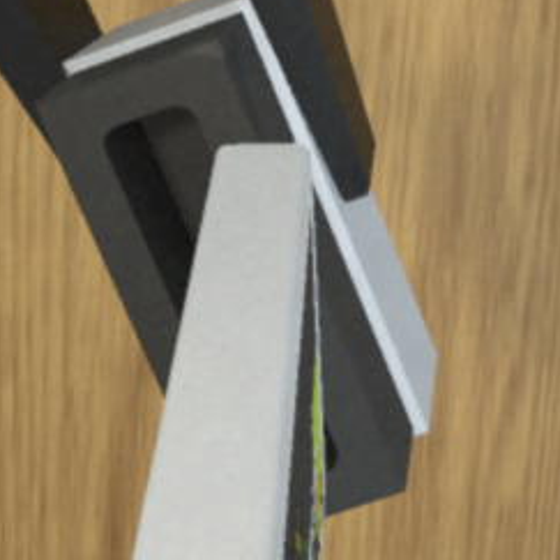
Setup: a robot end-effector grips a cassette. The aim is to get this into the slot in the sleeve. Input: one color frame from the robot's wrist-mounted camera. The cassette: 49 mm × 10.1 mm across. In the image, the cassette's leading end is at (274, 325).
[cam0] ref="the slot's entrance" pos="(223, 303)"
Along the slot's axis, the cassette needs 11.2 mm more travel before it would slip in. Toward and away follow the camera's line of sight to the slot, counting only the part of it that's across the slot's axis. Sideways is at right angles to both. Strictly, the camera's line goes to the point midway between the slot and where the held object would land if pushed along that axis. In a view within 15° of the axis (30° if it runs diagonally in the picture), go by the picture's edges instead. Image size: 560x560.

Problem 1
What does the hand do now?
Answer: Swing the cassette's back end 10.5° left and 10.8° towards the camera, pivoting on its leading end. Twist it 20.9° counterclockwise, as seen from its back end. Shift the cassette 7 mm left and 5 mm away from the camera. Then slide it straight in.
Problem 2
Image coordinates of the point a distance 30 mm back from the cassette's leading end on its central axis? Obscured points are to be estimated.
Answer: (252, 528)
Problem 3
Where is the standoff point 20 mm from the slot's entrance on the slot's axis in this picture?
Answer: (185, 378)
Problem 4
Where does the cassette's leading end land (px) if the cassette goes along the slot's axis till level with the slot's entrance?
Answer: (290, 287)
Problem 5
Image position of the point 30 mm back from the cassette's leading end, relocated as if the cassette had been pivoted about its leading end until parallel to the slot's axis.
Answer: (219, 462)
